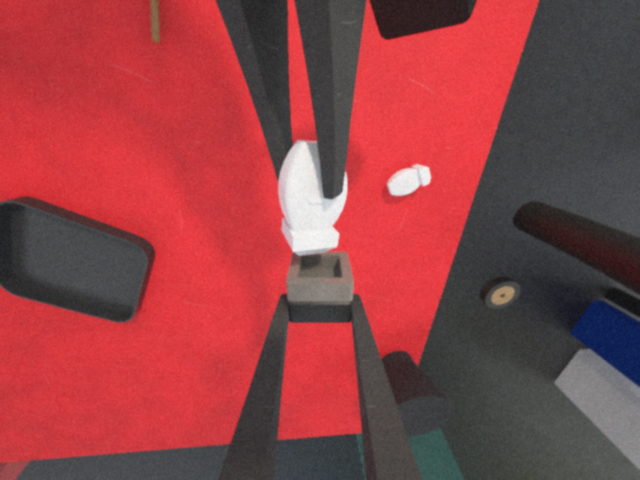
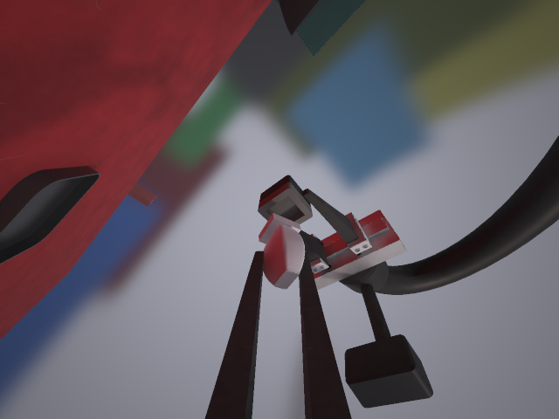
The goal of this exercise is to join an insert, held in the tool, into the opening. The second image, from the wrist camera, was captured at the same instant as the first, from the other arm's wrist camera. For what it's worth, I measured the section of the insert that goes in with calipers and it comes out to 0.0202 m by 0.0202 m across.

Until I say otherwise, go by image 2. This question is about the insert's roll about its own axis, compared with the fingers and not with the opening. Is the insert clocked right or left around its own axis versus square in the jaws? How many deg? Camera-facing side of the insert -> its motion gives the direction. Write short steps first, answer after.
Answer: Across its tip, its midline runs from (270, 222) to (285, 227)
Square in the fingers, that would run from (269, 225) to (286, 224)
So it's rolled about 29° right
So: 29° right

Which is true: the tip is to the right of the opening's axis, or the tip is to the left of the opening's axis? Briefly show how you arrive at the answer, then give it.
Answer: Tip at (278, 225), opening at (285, 213)
Gap along the axis ≈ 9.7 mm
Pushed straight in, it lands at (278, 216)
Its miss has a component of 6.8 px left
Scale that way ≈ 1.37 px/mm
Offset = 6.8 / 1.37 = 5.0 mm
So: Left

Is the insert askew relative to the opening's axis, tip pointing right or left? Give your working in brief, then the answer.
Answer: Tip at (278, 225)
30 mm back along its center line: (282, 256)
If it were straight, that would be at (277, 257)
The difference has a component of 5.7 px right
At about 1.75 px/mm, that's 5.7 / 1.75 = 3.3 mm
Its back end leans asin(3.3 / 30) = 6° that way, so its tip points left
So: Left

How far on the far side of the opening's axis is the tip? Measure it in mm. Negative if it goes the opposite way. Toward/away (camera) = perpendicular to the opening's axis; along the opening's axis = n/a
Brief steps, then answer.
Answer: Image 2: tip at (278, 225), opening at (285, 213)
Image 1: tip at (307, 247), opening at (319, 265)
Let g be the gap along the axis, d the offset away from image 2's camera, and s the offset to the right in image 2
s ≈ -5.0 mm
In image 2 it looks 8.2 mm out along the axis: 0.57 g + 0.82 d + 0.02 s = 8.2
In image 1 it looks 8.5 mm out along the axis: 0.85 g - 0.41 d - 0.33 s = 8.5
Solving: g = 9.7 mm, d = 3.4 mm
So: 3.4

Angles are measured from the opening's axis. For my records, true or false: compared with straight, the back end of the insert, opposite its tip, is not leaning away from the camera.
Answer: True

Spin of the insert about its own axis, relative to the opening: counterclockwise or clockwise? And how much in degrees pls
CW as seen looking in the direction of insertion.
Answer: 22° counterclockwise

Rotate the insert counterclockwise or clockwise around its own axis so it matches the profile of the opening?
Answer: Clockwise
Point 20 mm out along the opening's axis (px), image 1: (319, 227)
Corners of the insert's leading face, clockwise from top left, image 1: (291, 242), (314, 240), (323, 252), (299, 255)
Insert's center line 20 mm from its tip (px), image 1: (310, 207)
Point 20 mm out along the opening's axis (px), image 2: (285, 230)
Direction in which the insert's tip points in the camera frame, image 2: [-0.09, -0.53, 0.84]
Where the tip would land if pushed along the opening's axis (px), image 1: (307, 265)
